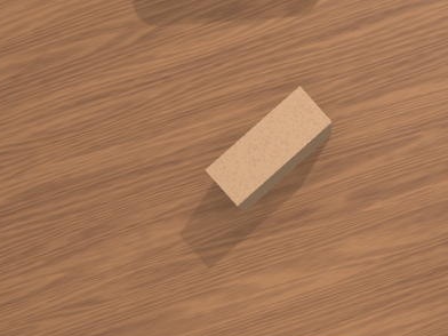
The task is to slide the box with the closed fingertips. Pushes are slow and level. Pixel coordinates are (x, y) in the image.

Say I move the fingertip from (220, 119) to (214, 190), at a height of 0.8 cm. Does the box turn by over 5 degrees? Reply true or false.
true
